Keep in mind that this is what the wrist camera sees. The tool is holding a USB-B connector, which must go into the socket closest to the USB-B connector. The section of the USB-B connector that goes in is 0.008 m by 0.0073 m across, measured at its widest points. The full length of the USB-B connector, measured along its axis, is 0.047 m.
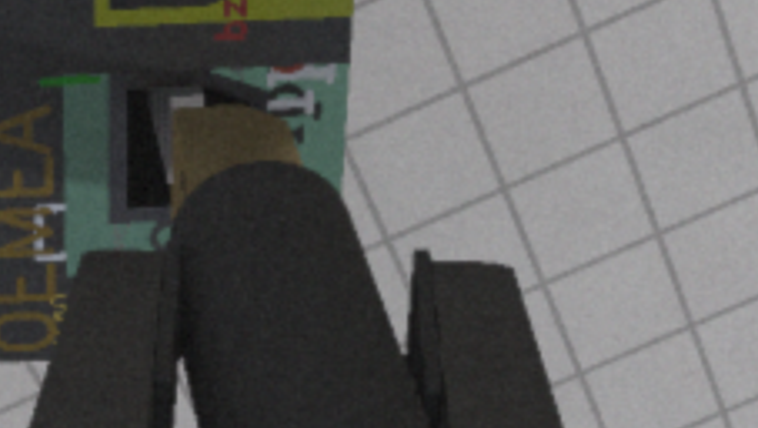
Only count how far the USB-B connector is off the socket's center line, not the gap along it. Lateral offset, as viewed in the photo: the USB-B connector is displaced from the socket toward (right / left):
Right
